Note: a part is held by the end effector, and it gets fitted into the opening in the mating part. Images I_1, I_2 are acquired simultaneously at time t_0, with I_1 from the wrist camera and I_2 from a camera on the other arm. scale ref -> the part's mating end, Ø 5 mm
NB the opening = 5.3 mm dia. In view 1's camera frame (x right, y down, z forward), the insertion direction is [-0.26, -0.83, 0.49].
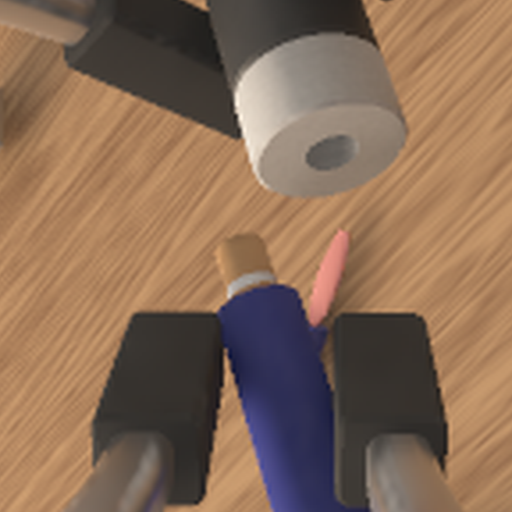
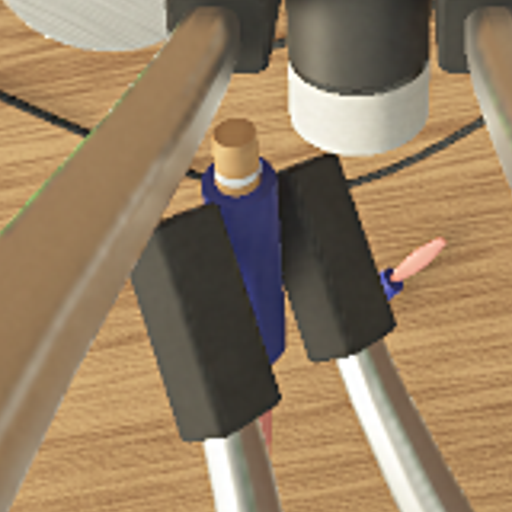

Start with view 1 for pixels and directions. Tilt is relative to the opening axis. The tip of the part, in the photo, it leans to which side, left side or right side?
left
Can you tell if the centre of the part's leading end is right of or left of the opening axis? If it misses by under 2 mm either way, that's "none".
left
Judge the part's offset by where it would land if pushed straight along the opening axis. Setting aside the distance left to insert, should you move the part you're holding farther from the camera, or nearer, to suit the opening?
Nearer
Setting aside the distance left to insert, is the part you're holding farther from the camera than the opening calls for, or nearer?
Farther
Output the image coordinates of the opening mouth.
(332, 153)
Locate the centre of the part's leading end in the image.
(239, 246)
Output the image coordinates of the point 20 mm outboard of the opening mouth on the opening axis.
(392, 337)
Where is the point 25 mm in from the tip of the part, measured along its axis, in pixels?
(312, 480)
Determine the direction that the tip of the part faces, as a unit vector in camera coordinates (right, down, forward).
[-0.30, -0.84, 0.45]
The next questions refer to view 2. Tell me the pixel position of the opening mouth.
(359, 111)
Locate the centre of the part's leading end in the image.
(234, 132)
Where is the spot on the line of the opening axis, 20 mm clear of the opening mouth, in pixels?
(361, 246)
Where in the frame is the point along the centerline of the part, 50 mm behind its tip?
(260, 418)
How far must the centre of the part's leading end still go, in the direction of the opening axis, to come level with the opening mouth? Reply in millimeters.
2 mm
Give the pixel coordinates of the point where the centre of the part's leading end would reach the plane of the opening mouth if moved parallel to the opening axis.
(233, 117)
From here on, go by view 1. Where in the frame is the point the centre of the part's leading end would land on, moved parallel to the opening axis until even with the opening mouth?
(235, 229)
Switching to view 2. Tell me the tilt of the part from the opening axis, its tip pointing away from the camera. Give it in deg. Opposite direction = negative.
-3
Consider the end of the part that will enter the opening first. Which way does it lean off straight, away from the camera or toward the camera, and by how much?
Toward the camera, 3°
